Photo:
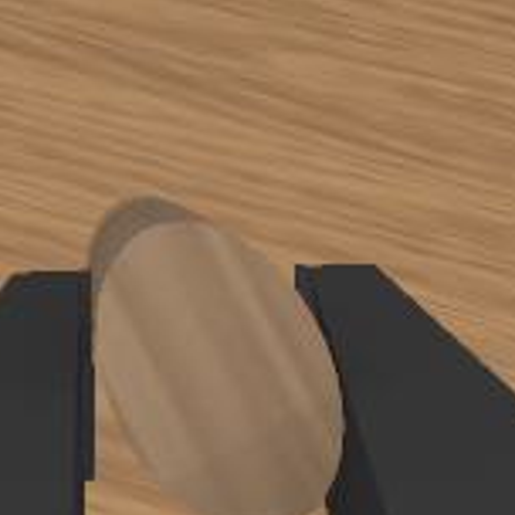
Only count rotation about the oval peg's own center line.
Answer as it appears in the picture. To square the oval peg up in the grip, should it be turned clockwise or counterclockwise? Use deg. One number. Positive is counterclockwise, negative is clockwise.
-27
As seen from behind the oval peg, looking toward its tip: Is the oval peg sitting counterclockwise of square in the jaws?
yes
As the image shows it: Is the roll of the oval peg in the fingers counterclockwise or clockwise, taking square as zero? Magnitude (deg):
counterclockwise, 27°
